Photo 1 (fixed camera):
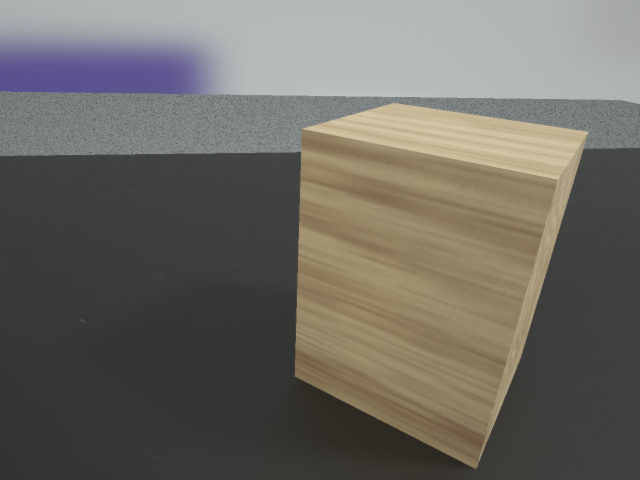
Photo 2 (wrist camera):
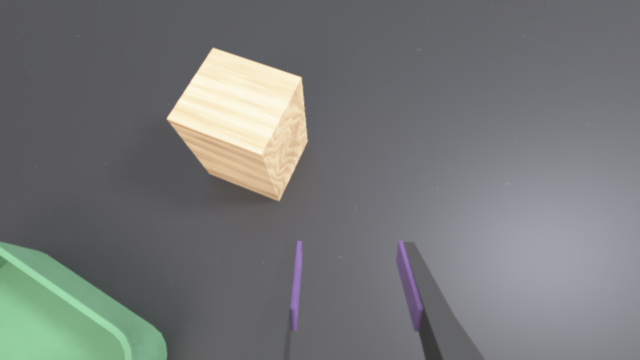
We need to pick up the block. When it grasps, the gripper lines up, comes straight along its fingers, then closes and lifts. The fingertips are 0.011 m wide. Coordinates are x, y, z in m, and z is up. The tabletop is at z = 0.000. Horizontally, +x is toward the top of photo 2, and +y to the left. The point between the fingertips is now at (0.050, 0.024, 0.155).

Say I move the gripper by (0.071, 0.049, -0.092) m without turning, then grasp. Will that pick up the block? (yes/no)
no

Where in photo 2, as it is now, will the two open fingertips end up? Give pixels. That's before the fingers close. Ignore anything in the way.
(243, 174) and (296, 174)

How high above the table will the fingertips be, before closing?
0.063 m

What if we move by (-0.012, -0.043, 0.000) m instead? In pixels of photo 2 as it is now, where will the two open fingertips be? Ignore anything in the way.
(411, 281) and (510, 281)

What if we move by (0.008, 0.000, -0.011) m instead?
(303, 236) and (390, 236)

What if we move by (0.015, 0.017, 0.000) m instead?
(262, 214) and (353, 214)
